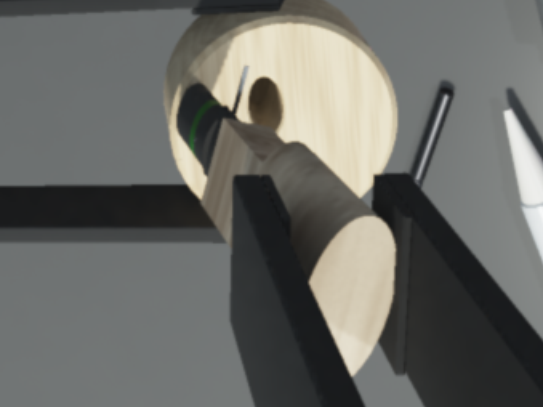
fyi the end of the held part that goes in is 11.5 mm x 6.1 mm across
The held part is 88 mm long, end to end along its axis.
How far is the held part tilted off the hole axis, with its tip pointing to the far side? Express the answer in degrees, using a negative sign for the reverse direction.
1

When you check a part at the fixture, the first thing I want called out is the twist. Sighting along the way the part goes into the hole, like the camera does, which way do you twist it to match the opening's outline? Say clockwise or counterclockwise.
counterclockwise

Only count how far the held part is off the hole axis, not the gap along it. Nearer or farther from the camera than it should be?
nearer

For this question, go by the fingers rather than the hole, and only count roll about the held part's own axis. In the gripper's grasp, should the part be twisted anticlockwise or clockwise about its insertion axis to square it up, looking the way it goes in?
Anticlockwise

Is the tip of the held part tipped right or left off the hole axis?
Left

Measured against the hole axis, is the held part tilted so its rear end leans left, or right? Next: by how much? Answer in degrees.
Right, 9°
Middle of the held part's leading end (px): (192,110)
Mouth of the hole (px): (265,106)
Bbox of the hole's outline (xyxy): [248, 77, 283, 135]
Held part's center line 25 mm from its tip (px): (224,151)
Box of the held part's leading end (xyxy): [176, 83, 208, 137]
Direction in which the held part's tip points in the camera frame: [-0.19, -0.23, 0.95]
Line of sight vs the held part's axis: 21°
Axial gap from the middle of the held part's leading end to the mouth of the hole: 2.2 mm
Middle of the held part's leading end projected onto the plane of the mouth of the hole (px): (191,106)
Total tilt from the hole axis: 9°
